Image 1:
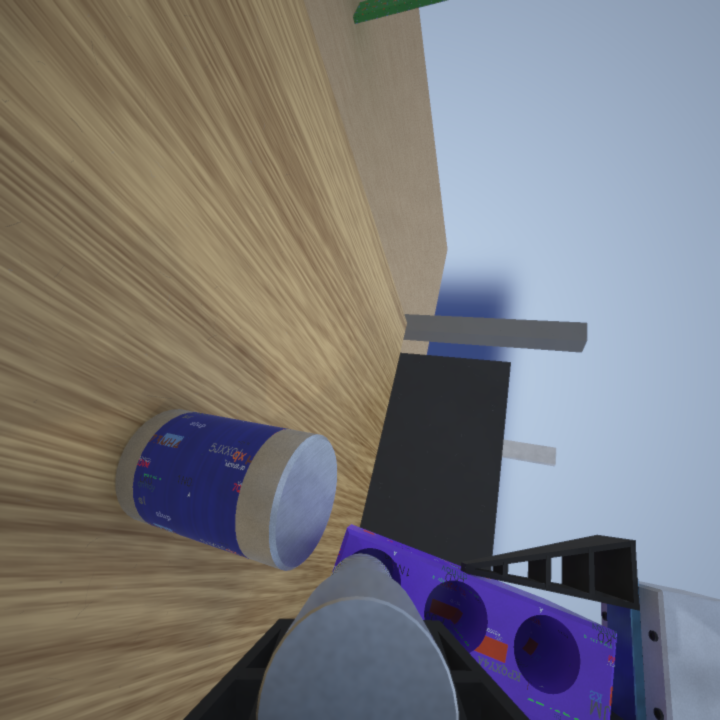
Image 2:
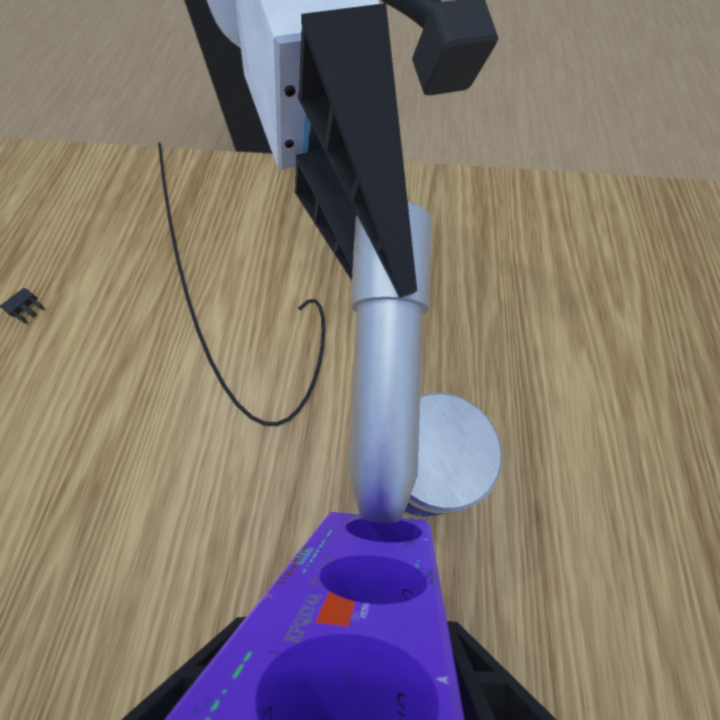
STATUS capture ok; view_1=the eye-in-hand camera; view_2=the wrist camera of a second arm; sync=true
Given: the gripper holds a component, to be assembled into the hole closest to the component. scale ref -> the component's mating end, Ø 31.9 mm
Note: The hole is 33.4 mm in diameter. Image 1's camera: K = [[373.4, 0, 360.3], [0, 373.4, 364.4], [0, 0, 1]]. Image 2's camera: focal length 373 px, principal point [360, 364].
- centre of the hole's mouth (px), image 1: [370, 582]
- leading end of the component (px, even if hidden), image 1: [361, 583]
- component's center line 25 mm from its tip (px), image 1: [360, 592]
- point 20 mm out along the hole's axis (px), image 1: [371, 588]
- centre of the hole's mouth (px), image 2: [383, 528]
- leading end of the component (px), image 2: [380, 516]
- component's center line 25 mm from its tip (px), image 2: [383, 459]
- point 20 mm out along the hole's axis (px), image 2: [385, 481]
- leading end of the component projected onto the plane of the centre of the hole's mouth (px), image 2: [380, 525]
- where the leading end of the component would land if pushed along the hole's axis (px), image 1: [361, 582]
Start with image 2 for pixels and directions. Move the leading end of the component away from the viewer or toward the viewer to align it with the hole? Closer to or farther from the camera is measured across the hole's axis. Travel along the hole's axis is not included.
toward
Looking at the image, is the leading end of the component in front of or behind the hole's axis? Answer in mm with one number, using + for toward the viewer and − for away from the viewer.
-4.9
